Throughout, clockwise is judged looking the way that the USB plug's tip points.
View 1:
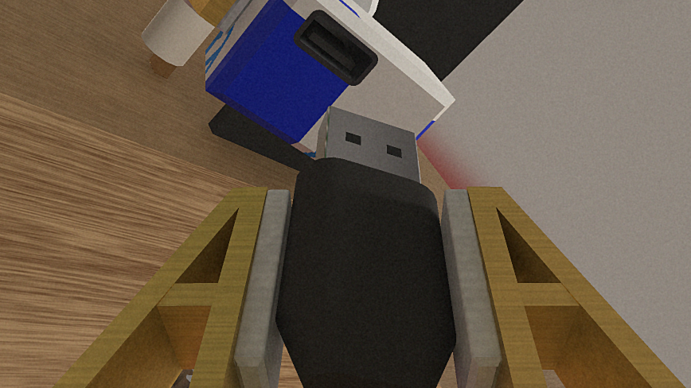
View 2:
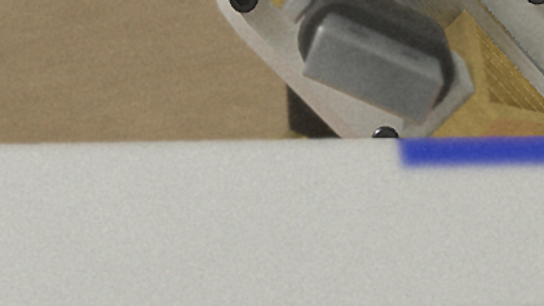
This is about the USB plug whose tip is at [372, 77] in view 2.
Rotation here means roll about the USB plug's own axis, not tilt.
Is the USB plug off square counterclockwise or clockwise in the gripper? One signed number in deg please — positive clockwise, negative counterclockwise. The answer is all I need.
21
